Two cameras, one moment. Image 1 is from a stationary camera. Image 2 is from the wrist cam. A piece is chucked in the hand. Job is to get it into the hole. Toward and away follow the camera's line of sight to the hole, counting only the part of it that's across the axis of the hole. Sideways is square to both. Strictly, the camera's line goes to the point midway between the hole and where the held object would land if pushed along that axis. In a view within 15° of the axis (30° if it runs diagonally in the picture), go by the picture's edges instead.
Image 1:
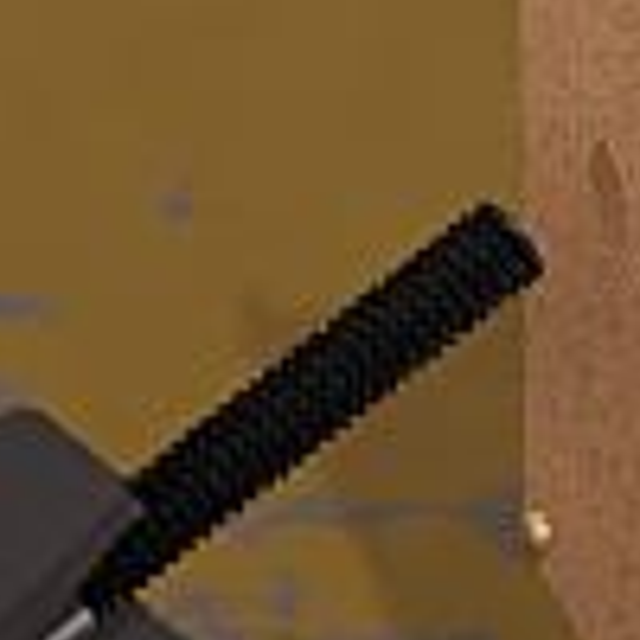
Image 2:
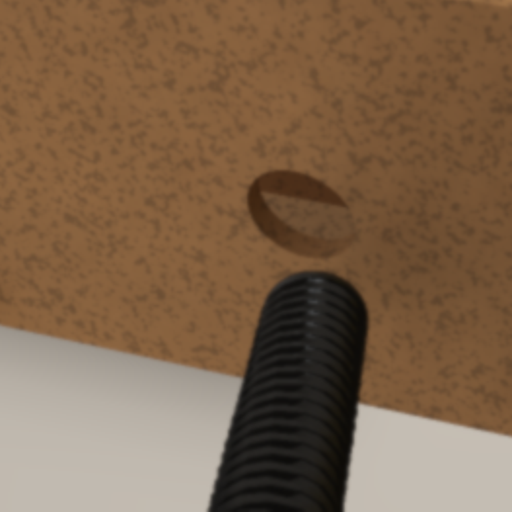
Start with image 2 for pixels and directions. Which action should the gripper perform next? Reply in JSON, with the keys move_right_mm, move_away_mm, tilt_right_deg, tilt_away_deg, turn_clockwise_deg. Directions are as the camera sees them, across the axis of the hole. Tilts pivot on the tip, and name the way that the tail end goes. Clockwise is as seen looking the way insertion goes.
{"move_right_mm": -5.7, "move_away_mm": -0.7, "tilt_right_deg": -8, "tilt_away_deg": 24, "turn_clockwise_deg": 0}
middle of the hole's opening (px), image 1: [608, 197]
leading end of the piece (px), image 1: [512, 237]
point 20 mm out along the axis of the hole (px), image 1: [416, 239]
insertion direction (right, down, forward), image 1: [0.93, -0.20, 0.31]
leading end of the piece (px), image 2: [315, 316]
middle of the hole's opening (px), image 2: [300, 215]
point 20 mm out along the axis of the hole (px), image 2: [208, 372]
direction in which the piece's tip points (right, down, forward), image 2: [0.00, -0.34, 0.94]
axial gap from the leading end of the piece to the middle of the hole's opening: 0.009 m
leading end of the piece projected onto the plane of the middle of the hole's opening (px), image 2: [352, 249]
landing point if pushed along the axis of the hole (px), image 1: [597, 218]
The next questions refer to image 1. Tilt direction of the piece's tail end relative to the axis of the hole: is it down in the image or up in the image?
down
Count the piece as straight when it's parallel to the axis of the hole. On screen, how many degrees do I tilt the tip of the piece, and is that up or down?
25°, down
